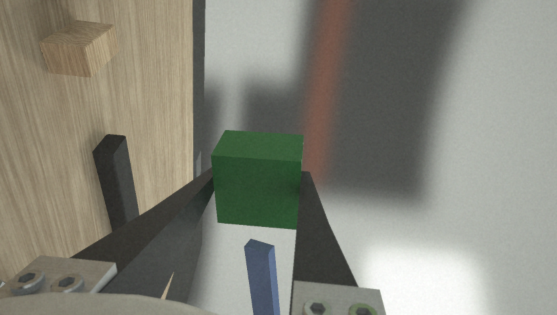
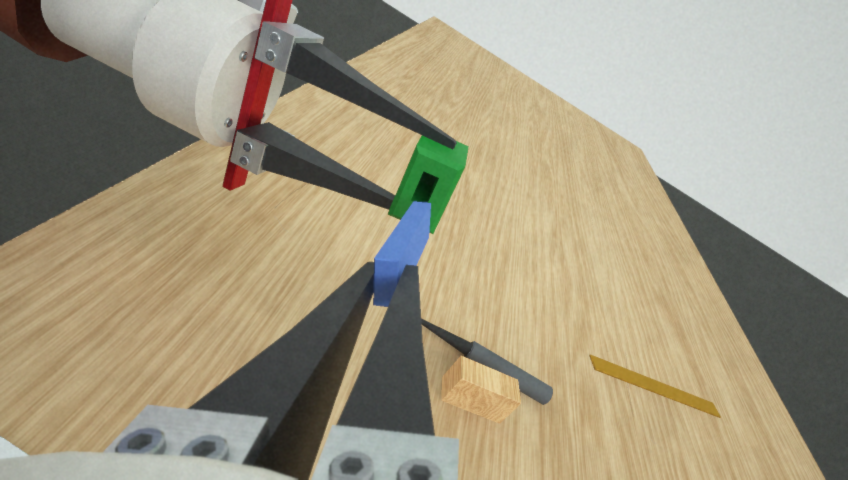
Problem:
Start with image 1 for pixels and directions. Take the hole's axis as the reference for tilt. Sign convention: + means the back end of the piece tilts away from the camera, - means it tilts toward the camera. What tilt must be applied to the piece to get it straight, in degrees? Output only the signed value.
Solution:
+5

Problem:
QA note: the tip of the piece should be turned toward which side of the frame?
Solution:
Right

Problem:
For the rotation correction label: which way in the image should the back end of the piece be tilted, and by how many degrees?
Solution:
Left, 4°

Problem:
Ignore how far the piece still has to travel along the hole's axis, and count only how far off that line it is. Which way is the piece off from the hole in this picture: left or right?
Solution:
left

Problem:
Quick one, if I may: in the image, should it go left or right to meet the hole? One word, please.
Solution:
right

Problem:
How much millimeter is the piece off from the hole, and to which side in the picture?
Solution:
2.8 mm to the left

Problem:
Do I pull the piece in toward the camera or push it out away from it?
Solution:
Pull it in toward the camera, 3.7 mm.
